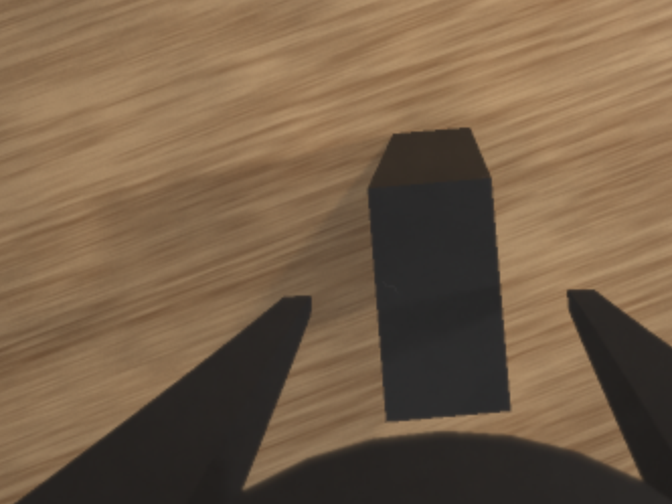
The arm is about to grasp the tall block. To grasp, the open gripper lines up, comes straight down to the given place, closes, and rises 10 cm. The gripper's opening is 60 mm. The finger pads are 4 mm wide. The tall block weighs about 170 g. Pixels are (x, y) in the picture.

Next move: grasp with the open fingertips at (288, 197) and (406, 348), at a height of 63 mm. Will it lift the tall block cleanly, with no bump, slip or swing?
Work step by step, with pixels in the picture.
Way in: a finger hits the tall block at (404, 415).
Answer: No.
